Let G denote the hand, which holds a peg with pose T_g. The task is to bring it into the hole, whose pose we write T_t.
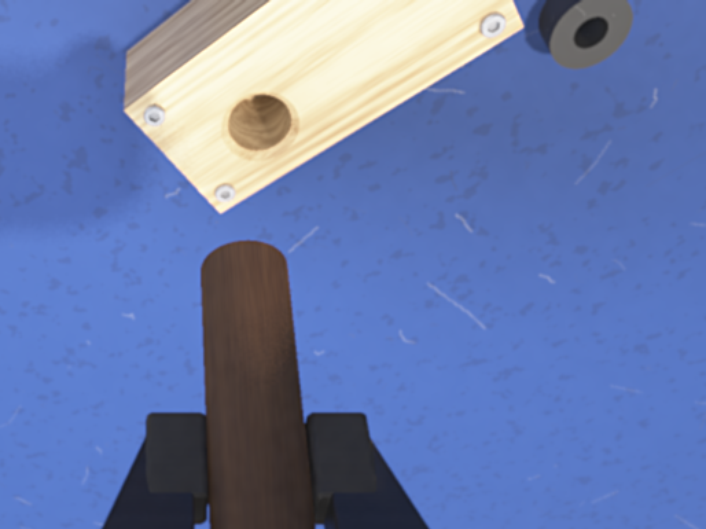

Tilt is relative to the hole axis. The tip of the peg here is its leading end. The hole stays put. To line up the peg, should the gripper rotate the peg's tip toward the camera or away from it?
Rotate the tip 6.1° away from the camera.
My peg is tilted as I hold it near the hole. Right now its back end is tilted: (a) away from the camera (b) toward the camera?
a
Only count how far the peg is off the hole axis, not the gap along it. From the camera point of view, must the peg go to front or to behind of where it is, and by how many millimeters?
To behind, 22 mm
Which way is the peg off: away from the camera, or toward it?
toward
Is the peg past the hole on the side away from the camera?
No
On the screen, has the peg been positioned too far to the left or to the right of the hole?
It has been positioned too far to the left.
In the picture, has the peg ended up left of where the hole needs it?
Yes
